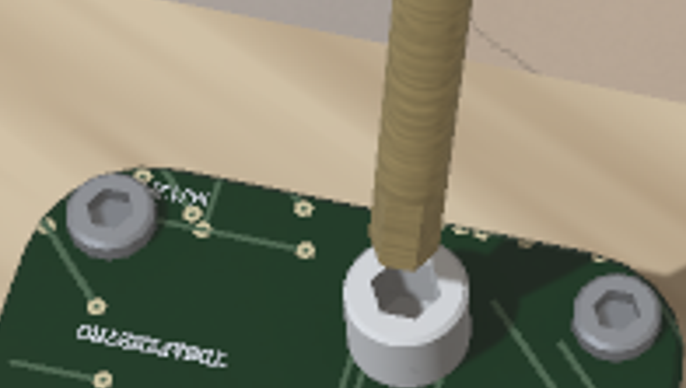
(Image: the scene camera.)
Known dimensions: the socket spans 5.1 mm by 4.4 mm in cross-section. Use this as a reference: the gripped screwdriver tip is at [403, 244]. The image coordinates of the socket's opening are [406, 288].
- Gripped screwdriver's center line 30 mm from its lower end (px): [430, 18]
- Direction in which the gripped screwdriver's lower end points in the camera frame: [-0.19, 0.55, 0.81]
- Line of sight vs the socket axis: 28°
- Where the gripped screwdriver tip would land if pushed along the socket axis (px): [406, 287]
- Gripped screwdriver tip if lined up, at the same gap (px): [403, 245]
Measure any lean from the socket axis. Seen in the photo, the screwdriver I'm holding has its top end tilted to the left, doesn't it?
No
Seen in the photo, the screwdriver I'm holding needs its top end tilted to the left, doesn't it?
Yes
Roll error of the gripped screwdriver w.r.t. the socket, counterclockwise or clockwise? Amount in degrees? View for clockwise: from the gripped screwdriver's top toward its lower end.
Counterclockwise, 3°
